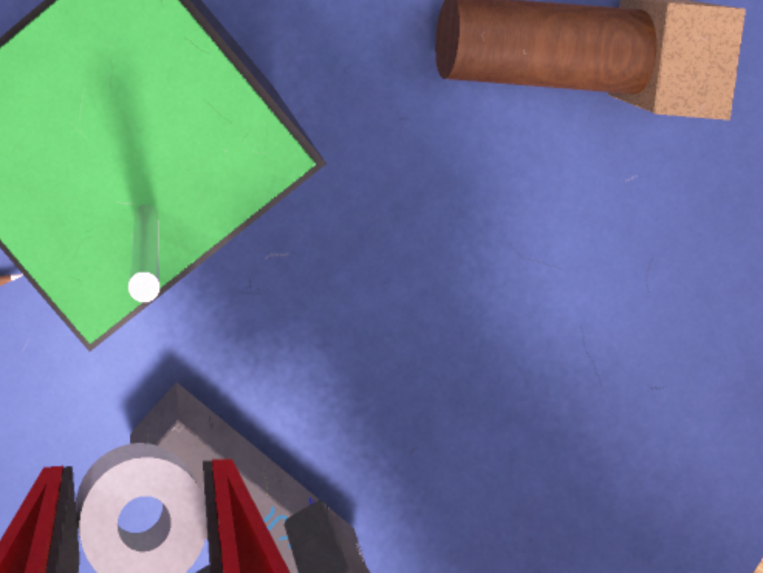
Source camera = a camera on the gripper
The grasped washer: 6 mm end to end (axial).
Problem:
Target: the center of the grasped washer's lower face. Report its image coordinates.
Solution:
[136, 505]
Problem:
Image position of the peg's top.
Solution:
[144, 287]
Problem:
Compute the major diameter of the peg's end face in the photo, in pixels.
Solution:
31 px
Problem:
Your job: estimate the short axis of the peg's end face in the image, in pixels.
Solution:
29 px
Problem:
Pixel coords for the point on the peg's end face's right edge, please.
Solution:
[159, 287]
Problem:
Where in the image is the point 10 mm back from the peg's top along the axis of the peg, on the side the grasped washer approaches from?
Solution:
[143, 304]
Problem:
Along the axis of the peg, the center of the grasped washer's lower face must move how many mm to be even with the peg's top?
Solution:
79.6 mm
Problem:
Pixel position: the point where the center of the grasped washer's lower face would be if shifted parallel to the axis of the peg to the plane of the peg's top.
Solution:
[144, 290]
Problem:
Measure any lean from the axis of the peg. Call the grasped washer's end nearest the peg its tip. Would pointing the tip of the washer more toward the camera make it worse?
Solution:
No
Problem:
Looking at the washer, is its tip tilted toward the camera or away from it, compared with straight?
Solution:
away
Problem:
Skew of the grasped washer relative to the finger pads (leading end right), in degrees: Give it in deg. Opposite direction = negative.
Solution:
-11
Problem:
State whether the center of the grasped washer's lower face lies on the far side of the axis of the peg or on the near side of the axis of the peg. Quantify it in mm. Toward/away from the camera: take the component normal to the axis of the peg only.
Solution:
far side, 0.8 mm
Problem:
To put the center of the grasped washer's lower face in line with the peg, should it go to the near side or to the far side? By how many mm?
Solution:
near side, 0.8 mm
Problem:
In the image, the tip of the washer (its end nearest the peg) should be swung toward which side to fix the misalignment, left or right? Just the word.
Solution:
right
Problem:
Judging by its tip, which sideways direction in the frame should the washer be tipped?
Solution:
Right
